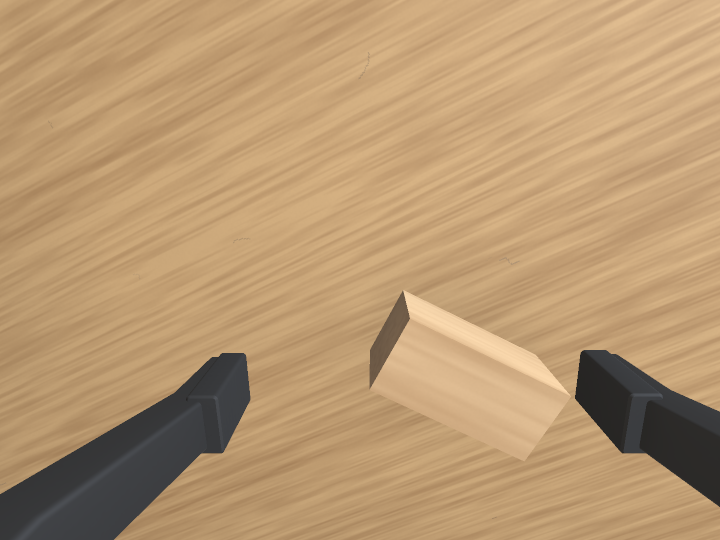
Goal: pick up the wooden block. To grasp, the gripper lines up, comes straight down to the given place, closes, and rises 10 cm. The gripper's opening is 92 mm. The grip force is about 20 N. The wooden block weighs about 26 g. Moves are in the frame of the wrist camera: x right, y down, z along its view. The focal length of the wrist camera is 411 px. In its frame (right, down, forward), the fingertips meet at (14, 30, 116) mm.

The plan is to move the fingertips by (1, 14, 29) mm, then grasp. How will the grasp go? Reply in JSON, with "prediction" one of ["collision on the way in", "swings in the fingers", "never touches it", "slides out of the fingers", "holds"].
{"prediction": "collision on the way in"}

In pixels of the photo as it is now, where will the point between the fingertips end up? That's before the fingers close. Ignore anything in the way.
(402, 393)

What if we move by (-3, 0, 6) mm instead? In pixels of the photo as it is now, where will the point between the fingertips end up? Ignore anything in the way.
(399, 370)

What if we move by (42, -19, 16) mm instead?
(534, 305)
